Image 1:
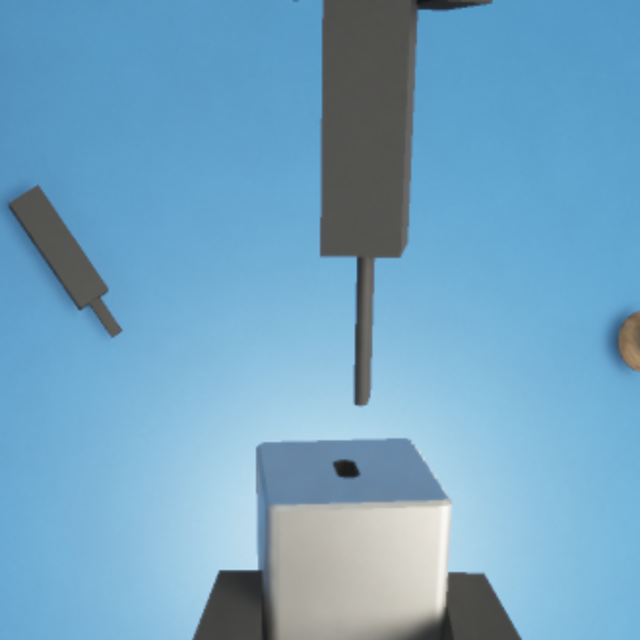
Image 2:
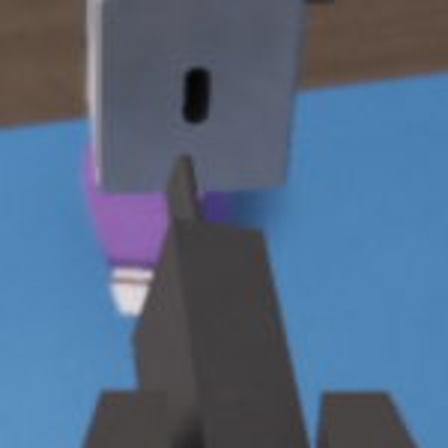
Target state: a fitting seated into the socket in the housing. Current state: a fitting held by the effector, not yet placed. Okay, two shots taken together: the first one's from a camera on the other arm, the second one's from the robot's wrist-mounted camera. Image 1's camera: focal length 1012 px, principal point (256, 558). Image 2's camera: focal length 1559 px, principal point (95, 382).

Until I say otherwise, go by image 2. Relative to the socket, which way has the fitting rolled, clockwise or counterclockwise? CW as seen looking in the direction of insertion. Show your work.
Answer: Across its tip, its midline runs from (170, 174) to (186, 177)
Matched to the socket, that would run from (169, 176) to (186, 175)
So it's rolled about 13° clockwise
So: clockwise
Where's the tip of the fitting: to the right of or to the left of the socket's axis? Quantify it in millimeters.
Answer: left, 2.5 mm
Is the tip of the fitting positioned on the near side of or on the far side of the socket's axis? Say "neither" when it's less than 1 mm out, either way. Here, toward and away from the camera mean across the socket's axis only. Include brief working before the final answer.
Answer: Image 2: tip at (178, 176), socket at (196, 96)
Image 1: tip at (362, 400), socket at (346, 468)
Let g be the gap along the axis, d the offset away from image 2's camera, and s the offset to the right in image 2
s ≈ -2.5 mm
In image 2 it looks 5.7 mm out along the axis: 0.55 g + 0.84 d + 0.02 s = 5.7
In image 1 it looks 6.4 mm out along the axis: 0.95 g + 0.3 d - 0.1 s = 6.4
Solving: g = 5.4 mm, d = 3.3 mm
So: far side
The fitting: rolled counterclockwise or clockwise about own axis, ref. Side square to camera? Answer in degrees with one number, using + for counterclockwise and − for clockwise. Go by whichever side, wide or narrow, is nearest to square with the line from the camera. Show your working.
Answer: Across its tip, its midline runs from (170, 174) to (186, 177)
Square to the camera, that would run from (169, 177) to (186, 174)
So it's rolled about 23° clockwise
So: -23
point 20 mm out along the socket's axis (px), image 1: (351, 242)
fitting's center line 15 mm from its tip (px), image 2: (197, 299)
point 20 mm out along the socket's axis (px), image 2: (225, 252)
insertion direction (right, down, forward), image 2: [-0.05, -0.68, 0.73]
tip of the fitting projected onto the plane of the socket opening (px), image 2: (171, 136)
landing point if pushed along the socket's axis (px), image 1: (360, 455)
